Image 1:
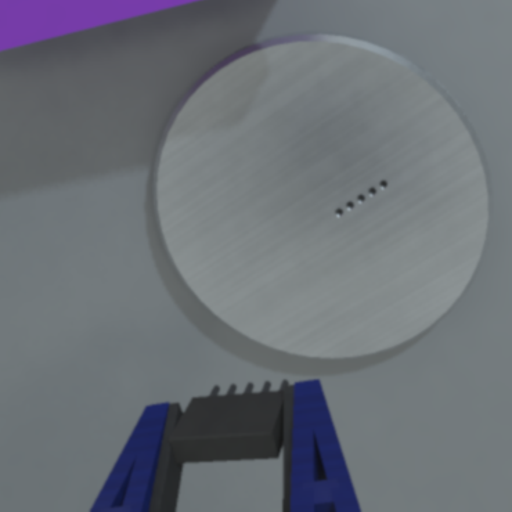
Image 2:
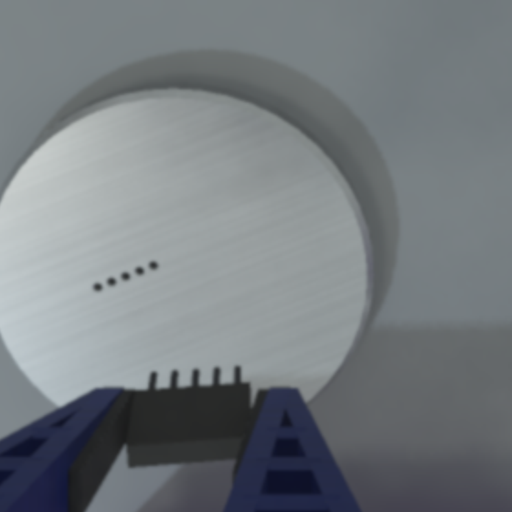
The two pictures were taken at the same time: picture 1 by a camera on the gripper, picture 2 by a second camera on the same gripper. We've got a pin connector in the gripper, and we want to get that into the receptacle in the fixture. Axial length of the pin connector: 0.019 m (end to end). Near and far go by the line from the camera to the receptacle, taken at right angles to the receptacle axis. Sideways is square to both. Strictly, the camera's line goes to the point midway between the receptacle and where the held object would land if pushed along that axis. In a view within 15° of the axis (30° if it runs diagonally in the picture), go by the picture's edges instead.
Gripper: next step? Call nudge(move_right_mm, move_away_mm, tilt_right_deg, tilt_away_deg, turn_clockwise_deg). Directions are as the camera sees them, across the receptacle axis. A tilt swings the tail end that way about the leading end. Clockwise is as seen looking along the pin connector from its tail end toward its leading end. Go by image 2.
nudge(-19.2, 19.0, -7, -3, -22)

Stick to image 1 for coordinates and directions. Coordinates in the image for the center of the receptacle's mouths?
(361, 198)

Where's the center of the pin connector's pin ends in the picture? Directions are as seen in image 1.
(250, 385)

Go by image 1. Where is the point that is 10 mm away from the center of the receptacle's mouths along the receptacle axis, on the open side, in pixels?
(361, 213)

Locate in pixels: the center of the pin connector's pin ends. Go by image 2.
(195, 371)

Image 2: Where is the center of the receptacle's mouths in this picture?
(125, 276)

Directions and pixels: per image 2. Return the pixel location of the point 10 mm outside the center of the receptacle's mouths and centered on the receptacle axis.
(115, 297)

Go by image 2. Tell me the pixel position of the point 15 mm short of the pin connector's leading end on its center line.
(191, 433)

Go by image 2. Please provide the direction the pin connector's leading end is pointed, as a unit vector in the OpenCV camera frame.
[-0.12, -0.30, 0.95]

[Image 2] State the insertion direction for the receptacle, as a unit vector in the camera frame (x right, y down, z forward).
[-0.03, -0.21, 0.98]

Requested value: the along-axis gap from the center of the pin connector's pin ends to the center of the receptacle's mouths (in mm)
57.2 mm

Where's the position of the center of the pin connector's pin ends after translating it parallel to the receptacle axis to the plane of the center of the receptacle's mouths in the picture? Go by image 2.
(231, 231)

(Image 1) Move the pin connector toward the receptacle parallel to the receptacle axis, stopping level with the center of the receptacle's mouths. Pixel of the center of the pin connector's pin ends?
(280, 253)

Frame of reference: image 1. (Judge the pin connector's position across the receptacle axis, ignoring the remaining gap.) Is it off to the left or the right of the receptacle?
left

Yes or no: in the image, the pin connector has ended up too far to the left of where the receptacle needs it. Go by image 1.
Yes

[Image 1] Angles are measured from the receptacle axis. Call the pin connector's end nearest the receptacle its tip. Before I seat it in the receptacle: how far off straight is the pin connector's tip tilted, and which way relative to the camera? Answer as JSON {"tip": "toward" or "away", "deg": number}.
{"tip": "away", "deg": 3}
